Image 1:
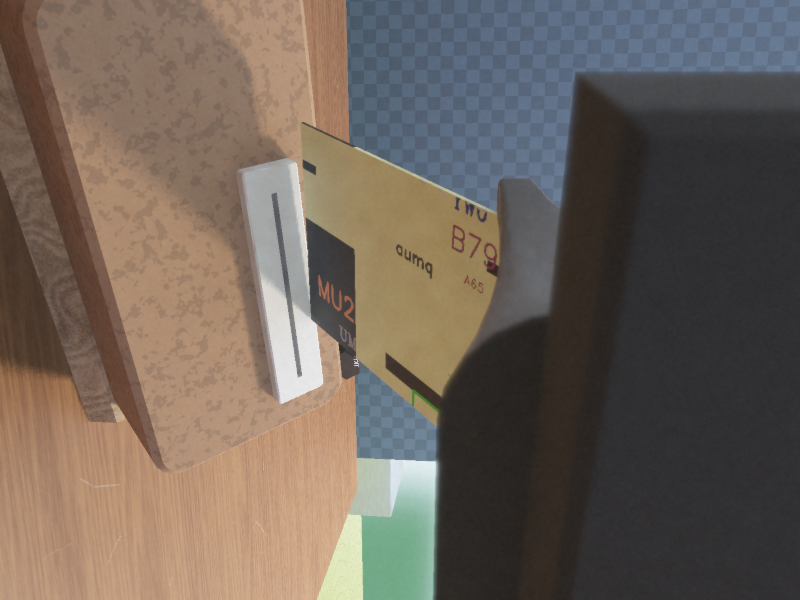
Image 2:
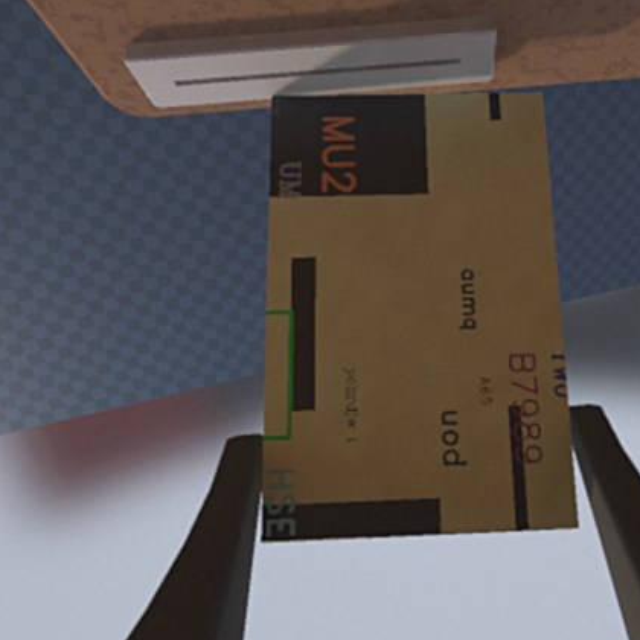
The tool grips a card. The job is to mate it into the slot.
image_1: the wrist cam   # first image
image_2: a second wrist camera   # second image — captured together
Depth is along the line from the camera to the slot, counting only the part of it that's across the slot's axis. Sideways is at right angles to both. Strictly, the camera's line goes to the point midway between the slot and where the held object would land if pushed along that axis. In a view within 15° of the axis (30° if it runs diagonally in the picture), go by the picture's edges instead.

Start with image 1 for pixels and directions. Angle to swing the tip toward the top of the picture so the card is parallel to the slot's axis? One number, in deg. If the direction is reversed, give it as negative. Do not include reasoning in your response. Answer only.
-2
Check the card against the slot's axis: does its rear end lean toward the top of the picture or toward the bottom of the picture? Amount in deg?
Down, 2 degrees
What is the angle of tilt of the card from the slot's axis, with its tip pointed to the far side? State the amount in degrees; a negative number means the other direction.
-2
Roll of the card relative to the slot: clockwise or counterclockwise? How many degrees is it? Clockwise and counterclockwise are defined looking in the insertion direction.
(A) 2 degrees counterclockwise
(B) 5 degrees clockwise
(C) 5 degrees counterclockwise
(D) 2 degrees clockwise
D
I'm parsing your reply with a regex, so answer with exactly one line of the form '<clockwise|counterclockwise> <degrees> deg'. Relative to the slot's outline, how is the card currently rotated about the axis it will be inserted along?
clockwise 2 deg
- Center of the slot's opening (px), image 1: (288, 292)
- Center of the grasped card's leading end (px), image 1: (307, 228)
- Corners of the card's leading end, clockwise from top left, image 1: (300, 128), (303, 127), (313, 313), (310, 314)
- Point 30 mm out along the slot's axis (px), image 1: (351, 339)
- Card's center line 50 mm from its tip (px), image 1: (432, 313)
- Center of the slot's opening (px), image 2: (318, 72)
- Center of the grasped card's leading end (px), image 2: (408, 94)
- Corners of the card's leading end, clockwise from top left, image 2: (278, 94), (535, 91), (534, 94), (279, 97)
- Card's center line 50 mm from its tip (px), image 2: (415, 333)
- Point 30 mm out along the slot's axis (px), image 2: (326, 215)
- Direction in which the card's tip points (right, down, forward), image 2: [-0.04, -0.97, 0.25]
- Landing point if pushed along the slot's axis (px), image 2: (407, 88)
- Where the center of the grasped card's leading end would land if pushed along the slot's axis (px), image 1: (304, 226)
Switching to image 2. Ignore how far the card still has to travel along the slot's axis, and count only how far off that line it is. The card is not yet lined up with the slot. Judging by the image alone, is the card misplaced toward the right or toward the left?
Toward the right
